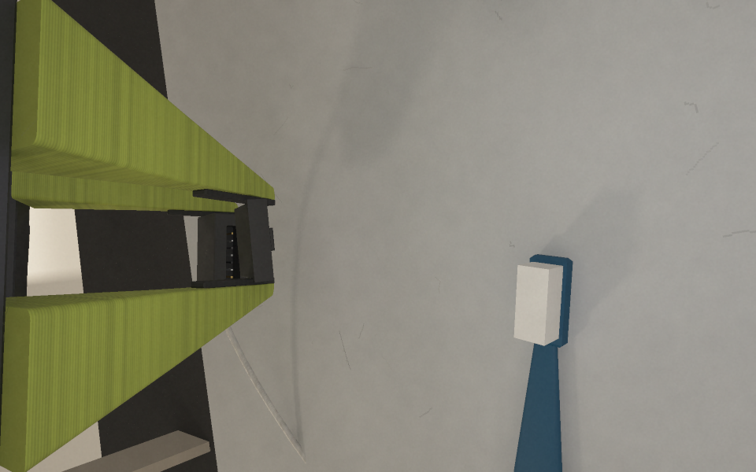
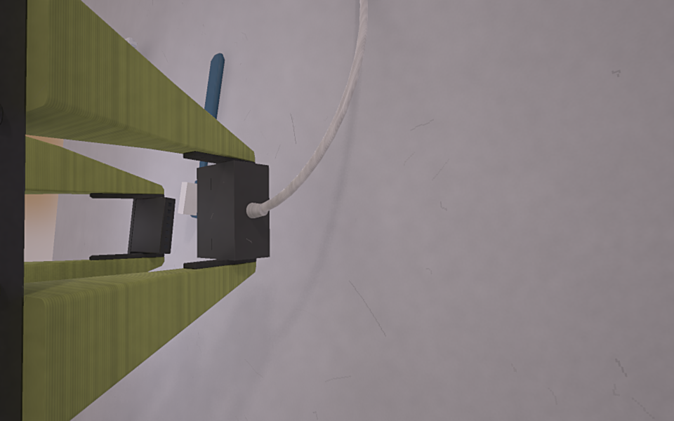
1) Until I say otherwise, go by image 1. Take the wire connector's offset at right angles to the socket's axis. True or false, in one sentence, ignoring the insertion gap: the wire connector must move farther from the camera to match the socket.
True, it must move farther from the camera.
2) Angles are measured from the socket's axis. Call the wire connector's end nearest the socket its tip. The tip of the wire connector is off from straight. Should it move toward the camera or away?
toward
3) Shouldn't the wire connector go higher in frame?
No
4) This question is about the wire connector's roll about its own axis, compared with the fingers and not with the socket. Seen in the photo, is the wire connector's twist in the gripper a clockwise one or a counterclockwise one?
It's a counterclockwise twist.
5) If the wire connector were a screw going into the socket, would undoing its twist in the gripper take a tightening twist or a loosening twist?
It would take a tightening twist of 6 degrees.
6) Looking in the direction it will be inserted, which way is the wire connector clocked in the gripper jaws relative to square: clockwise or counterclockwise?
Counterclockwise
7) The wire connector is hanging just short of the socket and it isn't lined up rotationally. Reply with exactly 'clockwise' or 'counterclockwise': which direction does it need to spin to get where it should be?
clockwise
